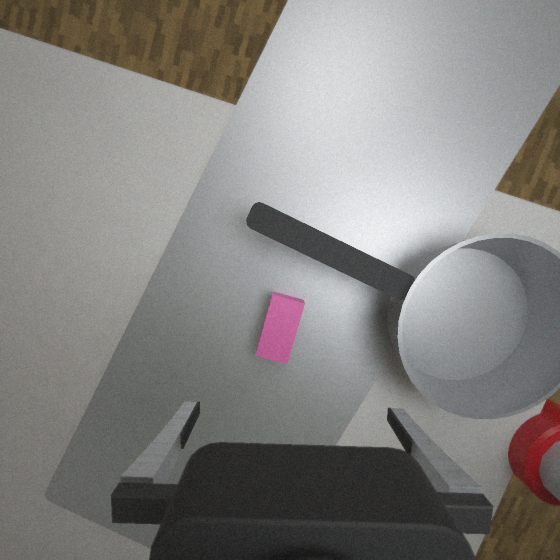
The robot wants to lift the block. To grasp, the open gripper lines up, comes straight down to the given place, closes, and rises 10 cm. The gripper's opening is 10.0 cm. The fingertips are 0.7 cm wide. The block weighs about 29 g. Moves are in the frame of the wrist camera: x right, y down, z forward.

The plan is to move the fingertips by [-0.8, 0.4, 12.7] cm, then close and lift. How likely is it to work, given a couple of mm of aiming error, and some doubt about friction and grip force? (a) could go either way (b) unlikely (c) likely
b

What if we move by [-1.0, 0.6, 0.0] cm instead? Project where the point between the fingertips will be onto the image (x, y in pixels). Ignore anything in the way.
[274, 422]

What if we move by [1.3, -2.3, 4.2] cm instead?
[310, 348]

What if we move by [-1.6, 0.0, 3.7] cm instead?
[266, 385]

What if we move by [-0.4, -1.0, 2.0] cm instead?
[285, 379]
